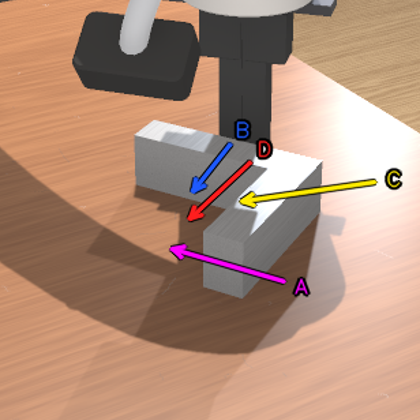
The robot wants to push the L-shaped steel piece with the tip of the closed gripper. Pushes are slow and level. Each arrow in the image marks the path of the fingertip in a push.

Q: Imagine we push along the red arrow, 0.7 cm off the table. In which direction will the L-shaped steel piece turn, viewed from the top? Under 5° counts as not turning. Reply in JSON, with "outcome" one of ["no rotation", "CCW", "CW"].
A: {"outcome": "CCW"}
